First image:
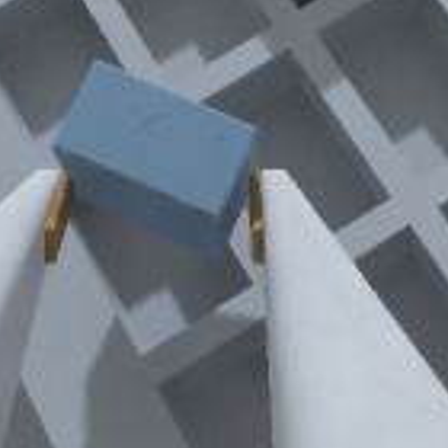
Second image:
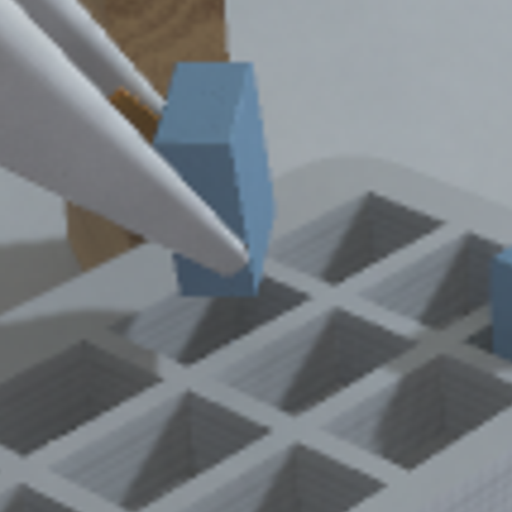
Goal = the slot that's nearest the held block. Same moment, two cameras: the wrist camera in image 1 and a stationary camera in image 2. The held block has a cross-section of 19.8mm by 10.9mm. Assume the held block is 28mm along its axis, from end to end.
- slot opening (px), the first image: [150, 236]
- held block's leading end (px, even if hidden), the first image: [165, 190]
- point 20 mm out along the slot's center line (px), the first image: [116, 191]
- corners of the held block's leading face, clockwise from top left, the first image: [115, 126], [249, 184], [217, 258], [81, 197]
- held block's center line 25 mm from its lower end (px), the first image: [156, 143]
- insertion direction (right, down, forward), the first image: [0.16, 0.47, 0.87]
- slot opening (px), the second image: [211, 312]
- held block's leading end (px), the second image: [229, 254]
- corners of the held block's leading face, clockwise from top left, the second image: [205, 214], [273, 214], [254, 297], [184, 296]
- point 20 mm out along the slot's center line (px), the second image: [200, 194]
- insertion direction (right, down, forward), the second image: [-0.03, 0.84, 0.53]
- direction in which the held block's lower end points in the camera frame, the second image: [0.00, 0.73, 0.68]
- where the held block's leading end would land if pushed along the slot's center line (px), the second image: [235, 323]
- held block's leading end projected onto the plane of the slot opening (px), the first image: [182, 217]
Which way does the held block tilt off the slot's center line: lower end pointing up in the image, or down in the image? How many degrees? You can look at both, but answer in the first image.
up, 6°
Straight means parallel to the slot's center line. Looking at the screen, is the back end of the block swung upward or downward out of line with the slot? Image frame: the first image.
downward
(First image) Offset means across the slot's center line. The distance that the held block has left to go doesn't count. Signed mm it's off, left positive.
-4.4 mm
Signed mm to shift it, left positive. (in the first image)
4.4 mm
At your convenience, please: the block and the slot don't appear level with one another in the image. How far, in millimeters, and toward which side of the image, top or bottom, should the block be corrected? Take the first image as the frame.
Toward the bottom, 2.5 mm
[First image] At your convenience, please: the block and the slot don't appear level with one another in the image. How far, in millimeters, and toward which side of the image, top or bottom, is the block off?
Toward the top, 2.5 mm
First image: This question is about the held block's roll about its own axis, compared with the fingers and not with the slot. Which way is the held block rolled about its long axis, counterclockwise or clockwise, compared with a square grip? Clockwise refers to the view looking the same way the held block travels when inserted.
clockwise
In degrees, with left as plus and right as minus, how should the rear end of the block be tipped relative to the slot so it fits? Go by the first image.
+9°
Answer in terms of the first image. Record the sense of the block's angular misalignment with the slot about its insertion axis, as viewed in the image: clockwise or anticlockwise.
anticlockwise
